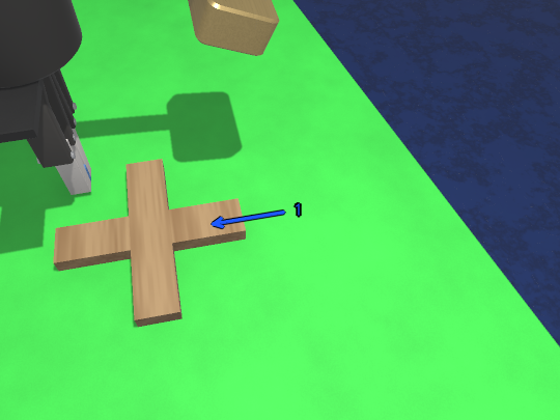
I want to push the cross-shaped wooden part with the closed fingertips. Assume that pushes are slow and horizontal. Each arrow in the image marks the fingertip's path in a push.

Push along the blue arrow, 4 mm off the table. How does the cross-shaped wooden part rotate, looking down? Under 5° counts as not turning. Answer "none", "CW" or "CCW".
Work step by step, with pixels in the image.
The push goes from [283, 212] to [213, 223].
In the image, it goes mostly left.
The center of mass is at [151, 233].
The push's line passes through the center of mass.
Pushing left, through the center of mass, slides it with almost no turn.
Answer: none
